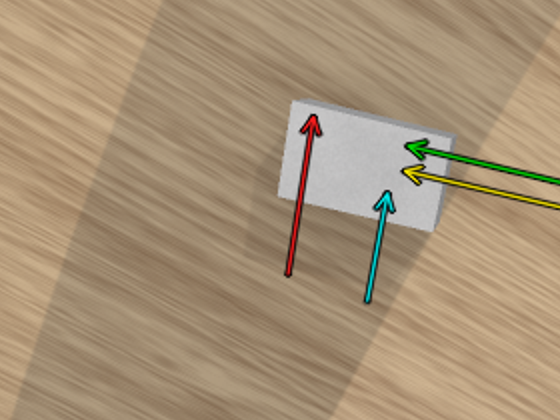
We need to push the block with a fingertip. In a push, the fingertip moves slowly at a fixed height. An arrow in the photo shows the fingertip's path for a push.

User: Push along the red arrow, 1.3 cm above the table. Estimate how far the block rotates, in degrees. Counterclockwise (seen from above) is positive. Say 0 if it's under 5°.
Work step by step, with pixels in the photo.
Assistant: The push goes from [288, 274] to [313, 116].
In the photo, it goes mostly up.
The center of mass is at [369, 164].
The push's line passes left of the center of mass.
Pushing up, left of the center of mass, turns it clockwise.
Answer: -55
